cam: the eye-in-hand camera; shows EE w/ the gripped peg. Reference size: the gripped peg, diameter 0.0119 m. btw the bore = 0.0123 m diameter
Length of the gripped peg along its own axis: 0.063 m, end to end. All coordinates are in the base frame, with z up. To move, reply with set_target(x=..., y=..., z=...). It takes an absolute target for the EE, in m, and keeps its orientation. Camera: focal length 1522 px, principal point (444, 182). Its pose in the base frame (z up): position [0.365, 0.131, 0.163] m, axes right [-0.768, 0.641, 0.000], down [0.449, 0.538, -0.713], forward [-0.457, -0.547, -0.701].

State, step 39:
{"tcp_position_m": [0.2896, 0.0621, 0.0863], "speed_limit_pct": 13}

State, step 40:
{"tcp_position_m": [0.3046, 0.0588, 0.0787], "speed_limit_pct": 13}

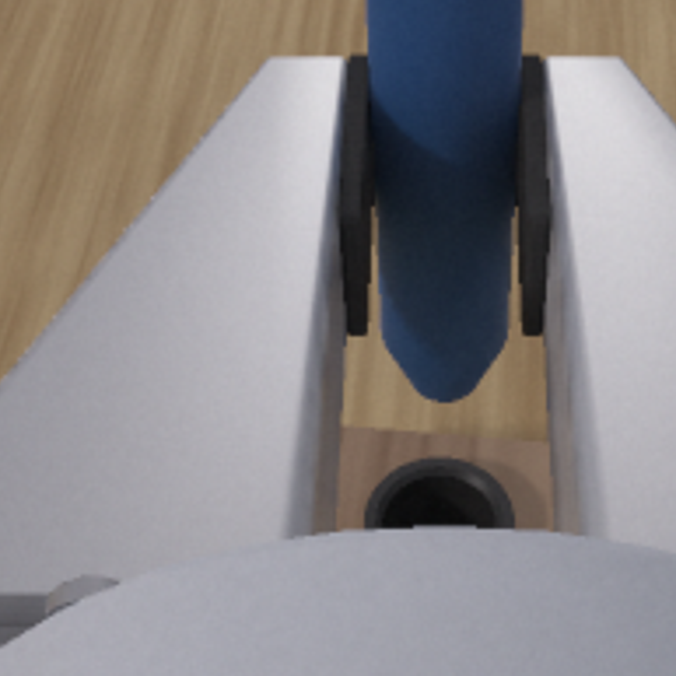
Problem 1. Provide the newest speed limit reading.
13%
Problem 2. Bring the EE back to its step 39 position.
set_target(x=0.2896, y=0.0621, z=0.0863)
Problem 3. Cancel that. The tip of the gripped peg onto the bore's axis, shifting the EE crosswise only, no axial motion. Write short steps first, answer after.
Now at [0.3046, 0.0588, 0.0787]
Move by [0.0008, 0.0000, 0.0000]
x: 0.3046 + 0.0008 = 0.3054
y: 0.0588 + 0.0000 = 0.0588
z: 0.0787 + 0.0000 = 0.0787
So: set_target(x=0.3054, y=0.0588, z=0.0787)
